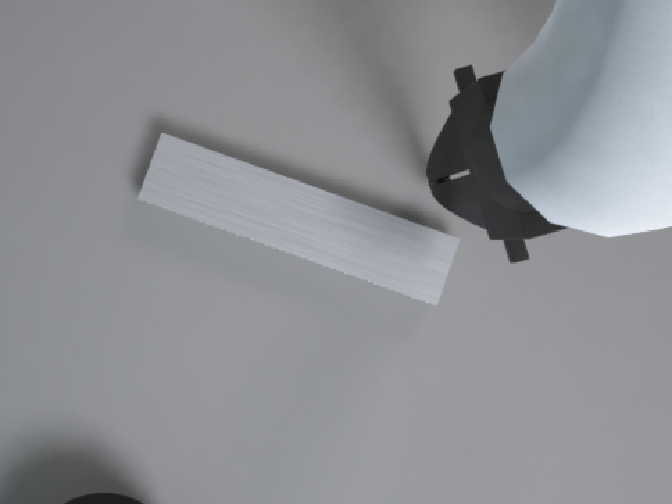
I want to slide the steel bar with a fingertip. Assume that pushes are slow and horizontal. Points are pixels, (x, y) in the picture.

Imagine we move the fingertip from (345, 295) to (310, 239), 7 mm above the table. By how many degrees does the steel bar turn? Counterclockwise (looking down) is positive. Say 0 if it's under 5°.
11
